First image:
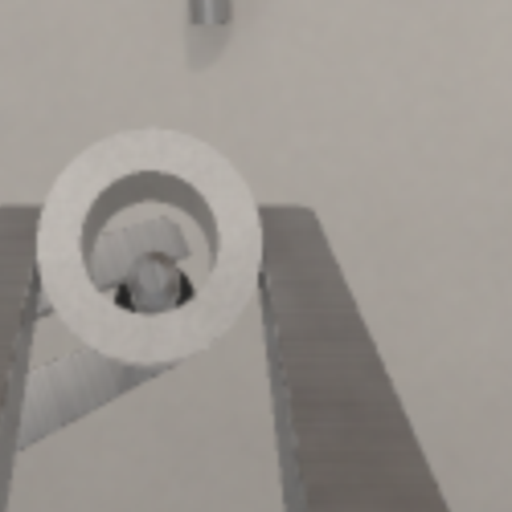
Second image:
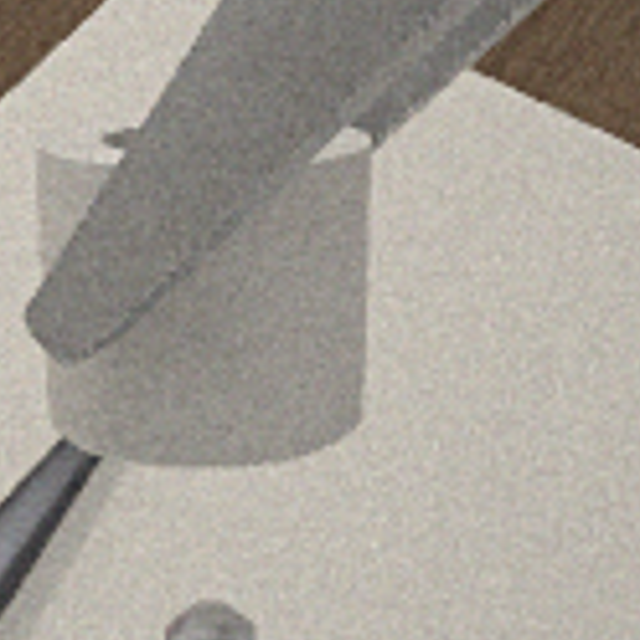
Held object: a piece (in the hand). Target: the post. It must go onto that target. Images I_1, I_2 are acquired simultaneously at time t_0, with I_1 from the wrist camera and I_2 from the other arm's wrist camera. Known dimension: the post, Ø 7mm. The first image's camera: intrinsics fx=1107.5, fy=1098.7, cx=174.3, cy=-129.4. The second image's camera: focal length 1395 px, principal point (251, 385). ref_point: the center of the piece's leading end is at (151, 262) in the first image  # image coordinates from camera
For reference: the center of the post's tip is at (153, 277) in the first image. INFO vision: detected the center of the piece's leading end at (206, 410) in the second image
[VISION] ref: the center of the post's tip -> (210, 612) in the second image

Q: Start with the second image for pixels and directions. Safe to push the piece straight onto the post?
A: Yes. It's lined up and straight, so slide it straight on.
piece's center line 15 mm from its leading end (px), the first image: (150, 246)
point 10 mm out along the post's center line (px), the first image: (152, 269)
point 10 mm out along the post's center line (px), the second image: (209, 494)
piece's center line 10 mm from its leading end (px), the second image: (205, 279)
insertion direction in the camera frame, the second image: [0.00, 0.94, 0.33]
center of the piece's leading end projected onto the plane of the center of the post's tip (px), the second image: (208, 613)
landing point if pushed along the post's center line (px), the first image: (152, 276)
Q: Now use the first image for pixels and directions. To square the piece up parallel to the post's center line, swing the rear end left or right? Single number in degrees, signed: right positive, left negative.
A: 0.0
